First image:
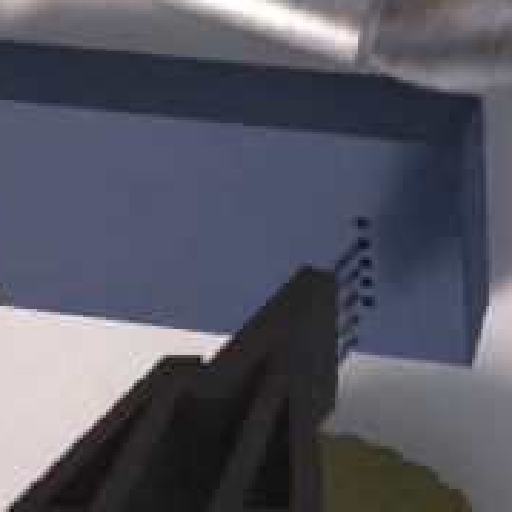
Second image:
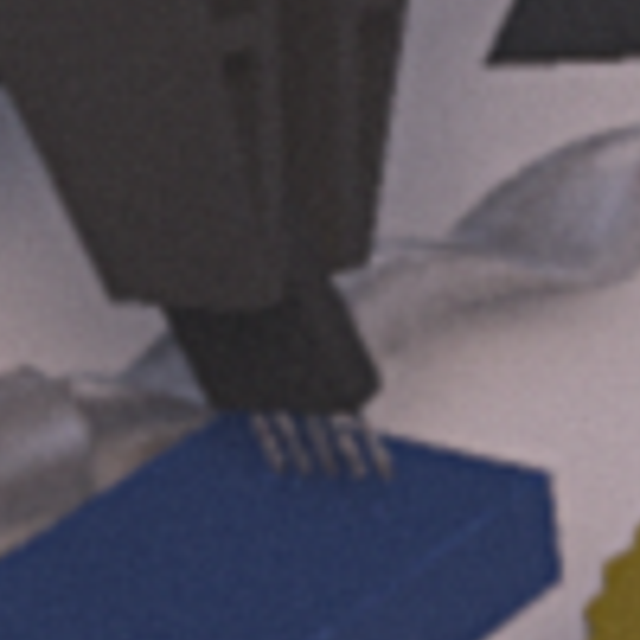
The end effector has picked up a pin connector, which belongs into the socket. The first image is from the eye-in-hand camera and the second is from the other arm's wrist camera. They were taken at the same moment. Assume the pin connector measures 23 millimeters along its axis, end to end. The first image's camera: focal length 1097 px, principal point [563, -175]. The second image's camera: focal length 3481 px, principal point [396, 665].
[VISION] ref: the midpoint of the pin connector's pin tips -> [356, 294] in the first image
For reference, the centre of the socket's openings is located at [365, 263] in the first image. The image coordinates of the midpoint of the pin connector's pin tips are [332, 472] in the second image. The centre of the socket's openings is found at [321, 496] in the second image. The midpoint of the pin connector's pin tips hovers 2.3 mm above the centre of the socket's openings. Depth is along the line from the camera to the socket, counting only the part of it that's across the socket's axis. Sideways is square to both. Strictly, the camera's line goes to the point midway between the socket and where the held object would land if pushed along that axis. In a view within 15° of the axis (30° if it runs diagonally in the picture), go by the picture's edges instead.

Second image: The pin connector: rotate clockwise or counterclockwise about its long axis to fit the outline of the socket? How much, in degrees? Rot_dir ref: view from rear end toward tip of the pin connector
0 degrees

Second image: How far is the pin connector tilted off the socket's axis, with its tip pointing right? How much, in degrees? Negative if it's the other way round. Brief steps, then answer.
Tip at [332, 472]
10 mm back along its center line: [275, 354]
If it were straight, that would be at [313, 341]
The difference has a component of 39.8 px left
At about 14.74 px/mm, that's 39.8 / 14.74 = 2.7 mm
Its rear end leans asin(2.7 / 10) = 16° that way, so its tip points right
Answer: 16

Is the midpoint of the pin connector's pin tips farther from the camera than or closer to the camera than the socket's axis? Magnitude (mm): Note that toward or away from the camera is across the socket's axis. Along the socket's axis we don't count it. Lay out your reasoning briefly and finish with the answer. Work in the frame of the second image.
The second image: tip at [332, 472], socket at [321, 496]
The first image: tip at [356, 294], socket at [365, 263]
Let g be the gap along the axis, d the offset away from the second image's camera, and s the offset to the right in the second image
s ≈ 1.0 mm
In the second image it looks 1.5 mm out along the axis: 0.89 g + 0.45 d = 1.5
In the first image it looks 2.9 mm out along the axis: 0.75 g - 0.59 d + 0.3 s = 2.9
Solving: g = 2.4 mm, d = -1.4 mm
Answer: closer, 1.4 mm

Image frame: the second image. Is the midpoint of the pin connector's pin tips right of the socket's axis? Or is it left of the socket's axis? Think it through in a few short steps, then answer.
Tip at [332, 472], socket at [321, 496]
Gap along the axis ≈ 2.3 mm
Pushed straight in, it lands at [337, 502]
Its miss has a component of 15.0 px right
Scale that way ≈ 14.34 px/mm
Offset = 15.0 / 14.34 = 1.0 mm
Answer: right
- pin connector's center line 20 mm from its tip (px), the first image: [227, 441]
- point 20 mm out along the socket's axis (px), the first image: [288, 447]
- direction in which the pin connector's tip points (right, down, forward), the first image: [0.34, -0.19, 0.92]
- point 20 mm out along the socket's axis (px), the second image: [281, 232]
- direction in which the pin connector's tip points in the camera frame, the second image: [0.38, 0.78, 0.50]
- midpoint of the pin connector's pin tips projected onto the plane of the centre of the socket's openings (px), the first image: [363, 276]

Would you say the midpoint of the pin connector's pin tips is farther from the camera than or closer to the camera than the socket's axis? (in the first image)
farther

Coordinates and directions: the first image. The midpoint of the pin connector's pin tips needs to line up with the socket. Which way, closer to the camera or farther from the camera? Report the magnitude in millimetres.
closer, 1.7 mm
